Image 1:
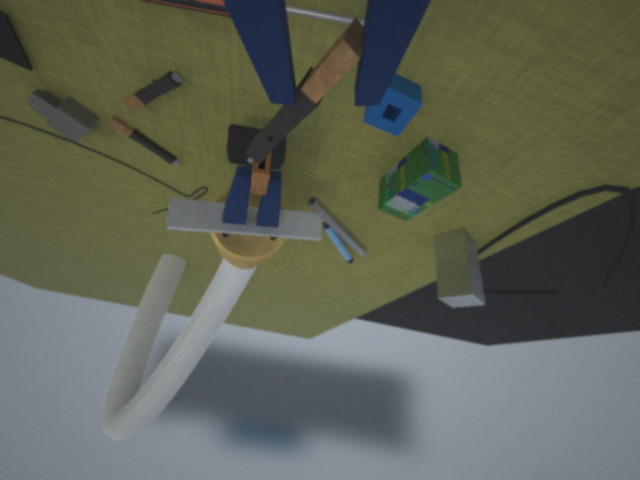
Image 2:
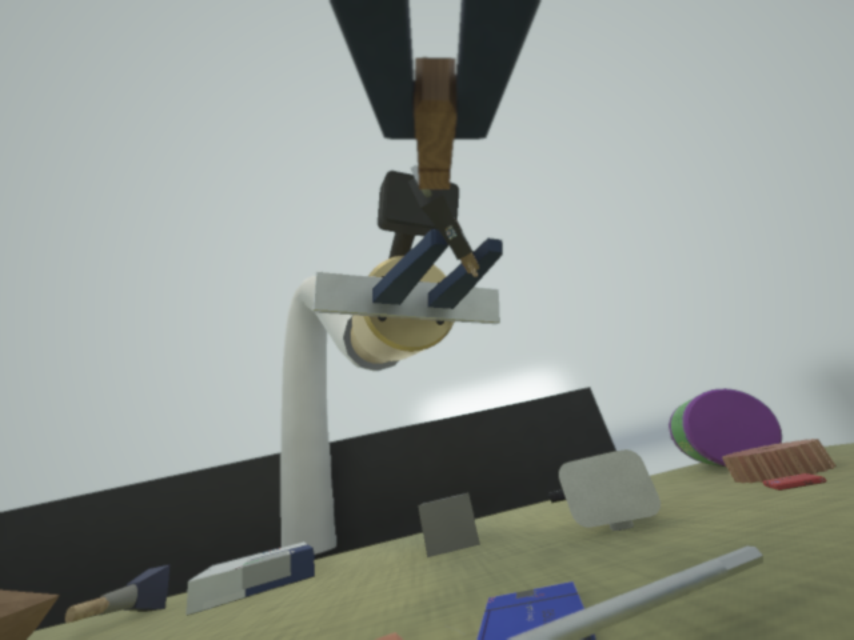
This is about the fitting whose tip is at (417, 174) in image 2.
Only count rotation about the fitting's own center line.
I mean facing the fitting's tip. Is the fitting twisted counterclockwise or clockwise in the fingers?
Counterclockwise
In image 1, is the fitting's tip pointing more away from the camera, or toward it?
Away
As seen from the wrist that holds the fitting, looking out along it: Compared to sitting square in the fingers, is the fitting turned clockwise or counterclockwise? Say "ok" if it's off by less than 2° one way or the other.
Clockwise
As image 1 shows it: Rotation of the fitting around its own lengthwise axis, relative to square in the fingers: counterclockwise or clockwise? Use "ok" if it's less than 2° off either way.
Clockwise
